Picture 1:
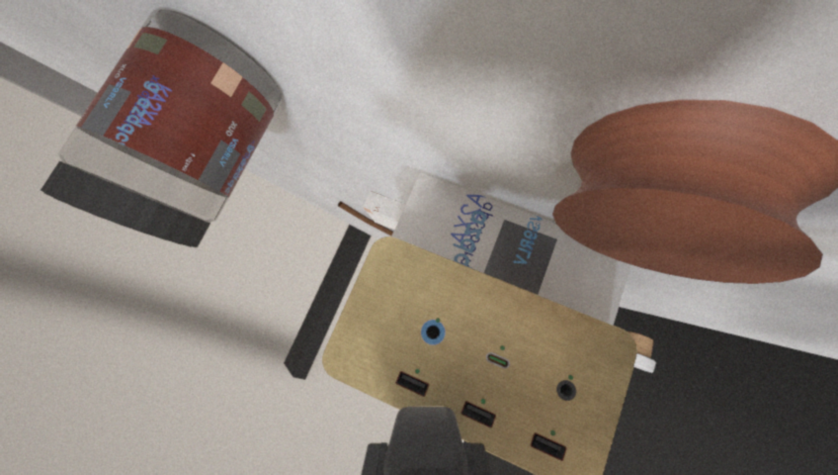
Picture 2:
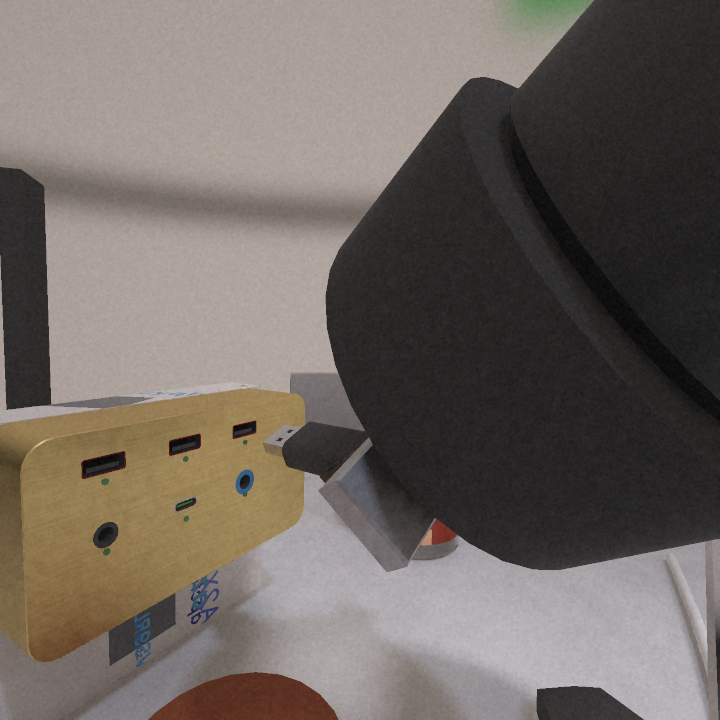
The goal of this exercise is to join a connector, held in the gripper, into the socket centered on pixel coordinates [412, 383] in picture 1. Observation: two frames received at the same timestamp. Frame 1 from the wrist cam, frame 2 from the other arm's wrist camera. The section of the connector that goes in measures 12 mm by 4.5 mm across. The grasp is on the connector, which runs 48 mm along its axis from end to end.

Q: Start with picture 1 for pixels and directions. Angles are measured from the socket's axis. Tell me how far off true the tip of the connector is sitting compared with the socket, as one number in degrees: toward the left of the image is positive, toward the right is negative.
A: 3°
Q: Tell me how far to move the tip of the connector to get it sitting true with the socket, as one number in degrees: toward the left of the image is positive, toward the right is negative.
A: -3°
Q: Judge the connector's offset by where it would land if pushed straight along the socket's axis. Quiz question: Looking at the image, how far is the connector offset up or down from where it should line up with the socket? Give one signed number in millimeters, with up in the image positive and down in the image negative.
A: -5 mm
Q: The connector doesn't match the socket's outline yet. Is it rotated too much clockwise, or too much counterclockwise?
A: It's rotated too much counterclockwise.
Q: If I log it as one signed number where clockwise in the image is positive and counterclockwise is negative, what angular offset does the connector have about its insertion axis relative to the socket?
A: -23°
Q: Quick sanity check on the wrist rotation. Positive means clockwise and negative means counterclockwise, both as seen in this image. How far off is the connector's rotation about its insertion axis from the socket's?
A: -23°
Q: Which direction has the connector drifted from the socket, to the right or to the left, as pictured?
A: It has drifted to the right.
